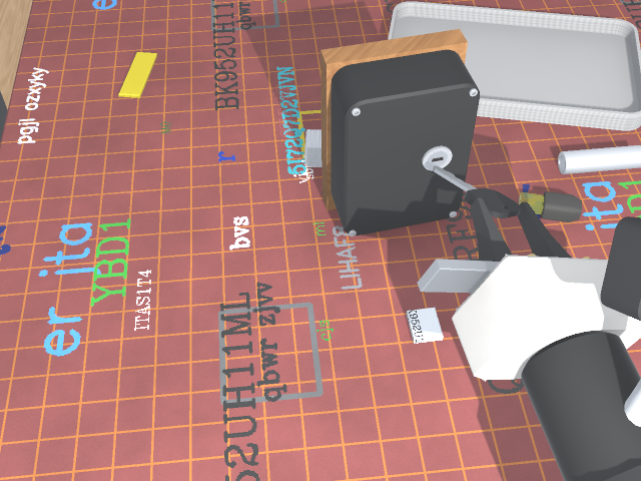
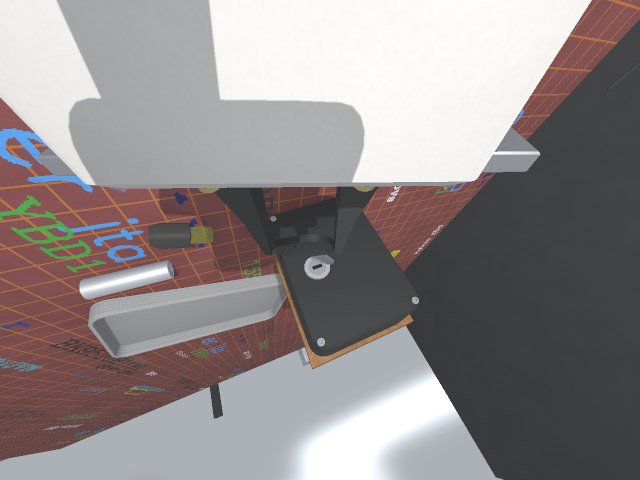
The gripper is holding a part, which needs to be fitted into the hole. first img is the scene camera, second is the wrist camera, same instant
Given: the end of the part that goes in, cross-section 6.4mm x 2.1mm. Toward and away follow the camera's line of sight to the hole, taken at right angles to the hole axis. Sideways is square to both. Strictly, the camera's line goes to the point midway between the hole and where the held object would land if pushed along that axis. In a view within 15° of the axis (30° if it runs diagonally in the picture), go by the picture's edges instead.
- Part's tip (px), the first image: [434, 167]
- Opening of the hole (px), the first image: [437, 159]
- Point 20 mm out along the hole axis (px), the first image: [449, 183]
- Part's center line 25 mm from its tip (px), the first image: [466, 187]
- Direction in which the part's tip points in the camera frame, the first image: [-0.62, -0.49, 0.61]
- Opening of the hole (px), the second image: [317, 266]
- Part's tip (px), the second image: [330, 262]
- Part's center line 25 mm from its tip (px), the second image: [318, 255]
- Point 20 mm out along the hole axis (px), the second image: [318, 251]
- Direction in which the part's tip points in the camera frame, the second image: [0.31, 0.26, 0.92]
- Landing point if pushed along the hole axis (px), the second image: [329, 270]
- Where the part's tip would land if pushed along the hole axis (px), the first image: [428, 153]
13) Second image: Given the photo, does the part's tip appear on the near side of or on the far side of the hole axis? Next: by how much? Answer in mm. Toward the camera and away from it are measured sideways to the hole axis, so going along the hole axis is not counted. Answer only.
2.1 mm to the near side
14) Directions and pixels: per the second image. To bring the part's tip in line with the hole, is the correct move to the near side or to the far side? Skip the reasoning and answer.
Far side
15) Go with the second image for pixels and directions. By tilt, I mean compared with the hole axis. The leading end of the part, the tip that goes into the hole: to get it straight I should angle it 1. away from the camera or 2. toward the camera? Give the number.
2
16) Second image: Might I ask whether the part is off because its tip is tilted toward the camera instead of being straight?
No
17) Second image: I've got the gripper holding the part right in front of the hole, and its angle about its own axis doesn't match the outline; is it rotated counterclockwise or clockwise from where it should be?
It's rotated 22.0° clockwise from where it should be.
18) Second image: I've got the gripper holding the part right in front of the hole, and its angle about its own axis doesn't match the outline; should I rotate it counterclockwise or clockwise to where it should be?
Rotate it 22.0° counterclockwise.
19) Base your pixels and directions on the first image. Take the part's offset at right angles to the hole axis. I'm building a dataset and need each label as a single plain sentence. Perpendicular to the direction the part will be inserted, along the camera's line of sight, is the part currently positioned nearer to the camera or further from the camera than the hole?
It is positioned nearer to the camera.
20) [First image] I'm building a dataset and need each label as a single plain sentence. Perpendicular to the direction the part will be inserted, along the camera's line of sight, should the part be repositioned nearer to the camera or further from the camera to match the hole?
It should be repositioned further from the camera.
